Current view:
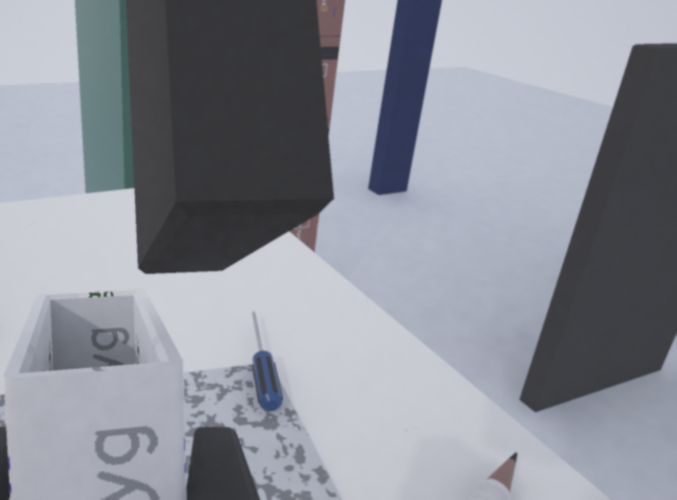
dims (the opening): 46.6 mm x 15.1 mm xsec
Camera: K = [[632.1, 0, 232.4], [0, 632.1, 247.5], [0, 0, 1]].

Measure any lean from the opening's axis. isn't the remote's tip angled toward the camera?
yes
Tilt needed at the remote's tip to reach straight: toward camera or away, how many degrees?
Away, 14.9°
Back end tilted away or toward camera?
away
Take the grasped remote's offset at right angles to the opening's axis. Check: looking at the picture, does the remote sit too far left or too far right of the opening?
Too far right
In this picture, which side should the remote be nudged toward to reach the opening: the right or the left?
It should be nudged toward the left.
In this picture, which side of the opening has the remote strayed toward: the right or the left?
It has strayed toward the right.
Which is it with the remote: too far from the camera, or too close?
Too close to the camera, 20 mm.
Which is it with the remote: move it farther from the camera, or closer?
Move it farther from the camera, 20 mm.
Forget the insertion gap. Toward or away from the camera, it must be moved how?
Away from the camera
